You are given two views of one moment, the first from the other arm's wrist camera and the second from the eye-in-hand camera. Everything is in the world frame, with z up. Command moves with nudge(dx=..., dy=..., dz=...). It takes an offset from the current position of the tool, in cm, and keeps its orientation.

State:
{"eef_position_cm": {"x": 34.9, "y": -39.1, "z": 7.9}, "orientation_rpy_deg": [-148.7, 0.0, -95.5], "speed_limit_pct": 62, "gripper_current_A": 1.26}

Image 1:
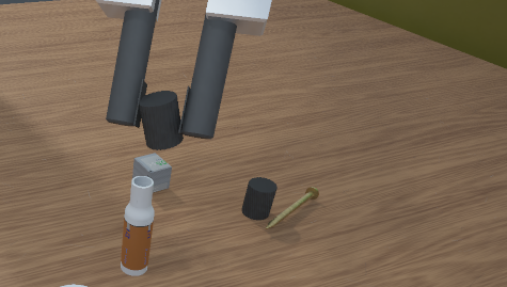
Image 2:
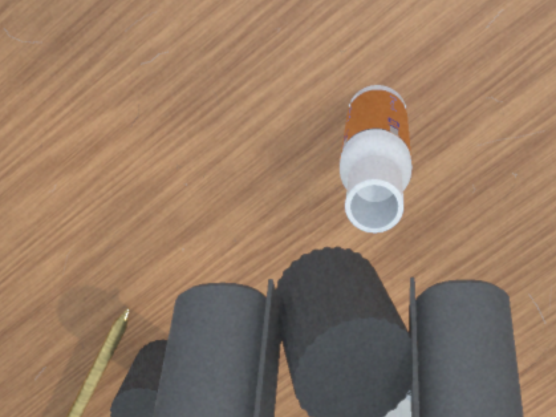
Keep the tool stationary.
nudge(dx=0.0, dy=0.0, dz=0.0)
